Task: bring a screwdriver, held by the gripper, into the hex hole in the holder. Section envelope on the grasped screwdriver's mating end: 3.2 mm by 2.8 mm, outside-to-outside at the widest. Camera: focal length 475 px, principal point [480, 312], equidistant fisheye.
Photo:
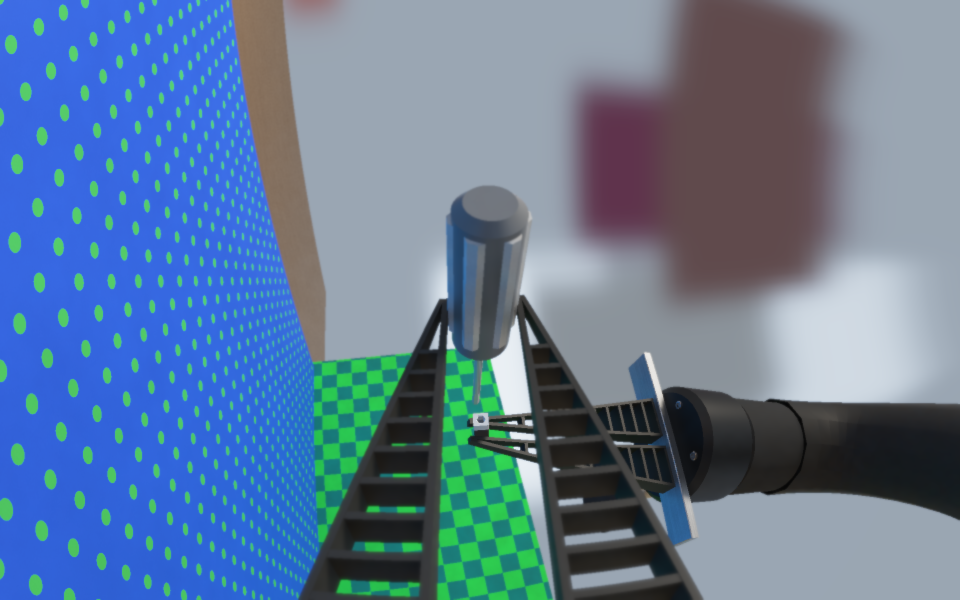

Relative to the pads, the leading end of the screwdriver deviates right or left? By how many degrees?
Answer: left, 4°
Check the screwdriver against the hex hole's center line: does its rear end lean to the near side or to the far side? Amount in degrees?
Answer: near side, 3°
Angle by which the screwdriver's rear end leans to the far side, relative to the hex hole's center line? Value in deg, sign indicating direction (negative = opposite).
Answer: -3
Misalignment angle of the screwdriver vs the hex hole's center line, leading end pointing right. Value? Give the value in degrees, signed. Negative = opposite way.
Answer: -4
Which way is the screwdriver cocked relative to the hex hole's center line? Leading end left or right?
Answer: left
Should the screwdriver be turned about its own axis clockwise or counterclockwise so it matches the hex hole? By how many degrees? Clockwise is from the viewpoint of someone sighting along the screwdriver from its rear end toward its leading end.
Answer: Unclear from this view: probably between 8° clockwise and 31° counterclockwise. A closer look or another angle would help.
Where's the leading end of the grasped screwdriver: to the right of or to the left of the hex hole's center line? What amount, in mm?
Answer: left, 1.8 mm
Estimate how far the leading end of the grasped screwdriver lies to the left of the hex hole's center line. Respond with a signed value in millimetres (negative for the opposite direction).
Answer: 1.8
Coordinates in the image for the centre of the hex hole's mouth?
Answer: [480, 419]
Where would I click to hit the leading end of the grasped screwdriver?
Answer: [475, 401]
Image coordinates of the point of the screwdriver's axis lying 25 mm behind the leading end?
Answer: [477, 373]
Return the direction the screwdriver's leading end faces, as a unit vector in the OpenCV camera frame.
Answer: [-0.04, 0.60, 0.80]
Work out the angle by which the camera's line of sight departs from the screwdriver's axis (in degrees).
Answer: 26°
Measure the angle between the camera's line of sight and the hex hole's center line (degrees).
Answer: 27°
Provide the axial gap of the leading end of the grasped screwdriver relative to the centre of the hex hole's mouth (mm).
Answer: 18.8 mm
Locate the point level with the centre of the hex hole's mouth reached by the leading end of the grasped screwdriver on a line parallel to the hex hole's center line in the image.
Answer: [476, 420]
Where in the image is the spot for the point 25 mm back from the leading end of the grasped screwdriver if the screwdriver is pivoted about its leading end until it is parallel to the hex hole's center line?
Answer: [473, 371]
